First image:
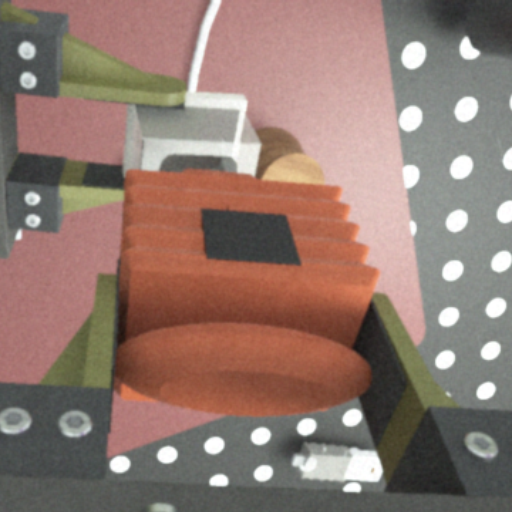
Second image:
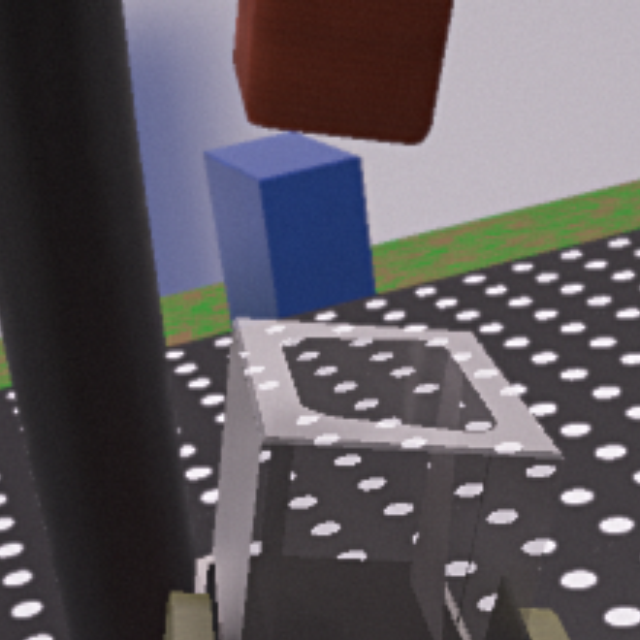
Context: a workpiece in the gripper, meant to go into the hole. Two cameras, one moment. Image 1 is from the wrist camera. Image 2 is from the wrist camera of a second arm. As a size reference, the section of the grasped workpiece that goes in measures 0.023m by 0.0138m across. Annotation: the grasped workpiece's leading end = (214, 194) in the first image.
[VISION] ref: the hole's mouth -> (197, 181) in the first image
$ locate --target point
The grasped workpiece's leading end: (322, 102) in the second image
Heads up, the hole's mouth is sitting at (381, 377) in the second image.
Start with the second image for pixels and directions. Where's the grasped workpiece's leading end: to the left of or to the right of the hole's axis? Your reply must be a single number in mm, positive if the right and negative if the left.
-8

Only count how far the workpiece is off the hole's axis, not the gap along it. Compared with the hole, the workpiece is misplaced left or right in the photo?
Left

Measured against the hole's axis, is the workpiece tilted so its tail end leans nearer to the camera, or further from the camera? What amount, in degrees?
Nearer, 6°

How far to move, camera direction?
1 mm away from the camera.

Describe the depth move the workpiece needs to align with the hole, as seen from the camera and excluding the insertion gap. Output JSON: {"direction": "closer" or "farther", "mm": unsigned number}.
{"direction": "farther", "mm": 1}
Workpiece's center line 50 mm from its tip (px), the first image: (234, 319)
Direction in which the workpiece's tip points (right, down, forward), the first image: [-0.02, -0.66, 0.75]
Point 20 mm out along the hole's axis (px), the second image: (416, 135)
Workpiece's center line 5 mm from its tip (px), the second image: (331, 33)
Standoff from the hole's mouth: 22 mm
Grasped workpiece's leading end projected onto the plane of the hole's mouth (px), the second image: (292, 372)
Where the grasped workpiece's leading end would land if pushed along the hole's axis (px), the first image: (200, 155)

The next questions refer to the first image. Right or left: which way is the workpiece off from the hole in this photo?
It's off to the right.

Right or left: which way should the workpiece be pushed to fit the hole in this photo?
It should be pushed to the left.
